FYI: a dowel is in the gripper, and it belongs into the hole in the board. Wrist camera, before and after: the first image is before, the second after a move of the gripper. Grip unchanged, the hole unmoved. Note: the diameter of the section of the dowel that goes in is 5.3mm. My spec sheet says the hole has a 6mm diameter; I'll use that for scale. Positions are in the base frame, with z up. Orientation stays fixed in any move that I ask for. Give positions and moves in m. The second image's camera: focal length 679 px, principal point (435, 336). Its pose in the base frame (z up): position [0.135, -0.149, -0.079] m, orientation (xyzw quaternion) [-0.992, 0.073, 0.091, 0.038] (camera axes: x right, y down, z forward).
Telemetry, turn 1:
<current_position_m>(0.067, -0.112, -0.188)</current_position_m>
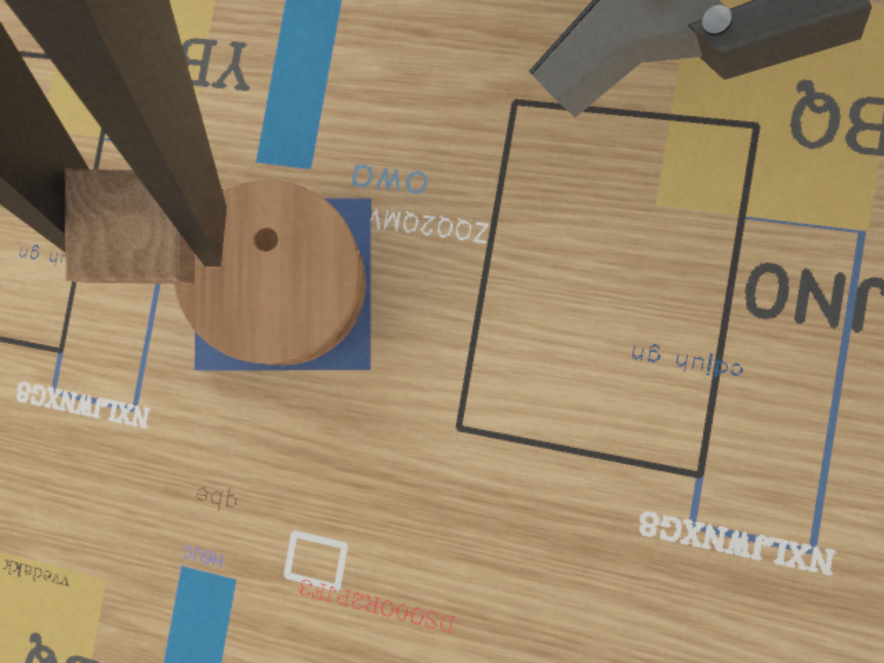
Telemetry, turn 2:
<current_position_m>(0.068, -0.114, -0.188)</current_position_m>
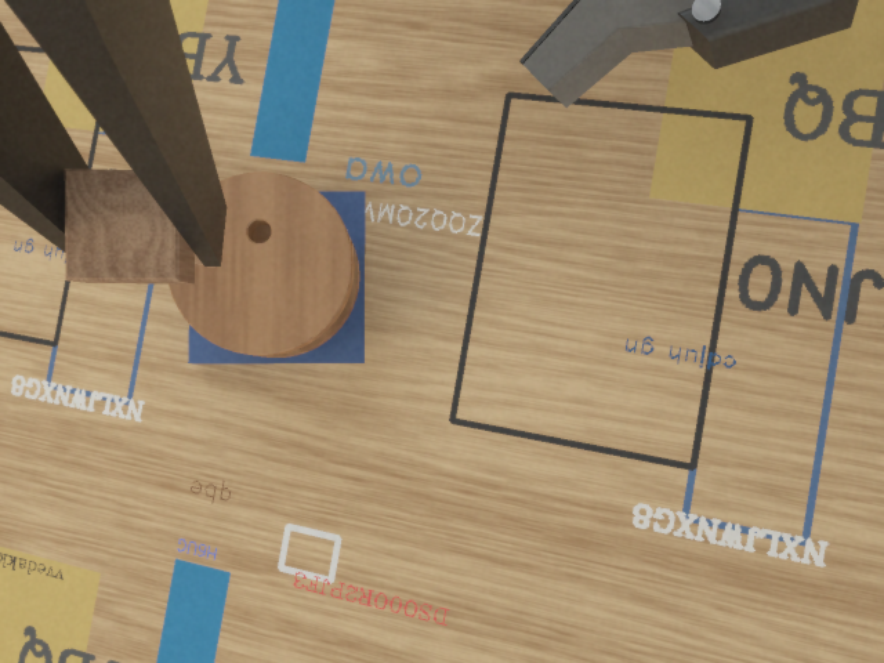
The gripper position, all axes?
(0.068, -0.114, -0.188)
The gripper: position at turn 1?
(0.067, -0.112, -0.188)
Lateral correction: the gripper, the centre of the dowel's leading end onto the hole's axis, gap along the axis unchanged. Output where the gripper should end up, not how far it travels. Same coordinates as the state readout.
(0.078, -0.107, -0.190)
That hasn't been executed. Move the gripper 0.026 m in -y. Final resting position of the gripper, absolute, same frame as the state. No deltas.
(0.068, -0.140, -0.188)
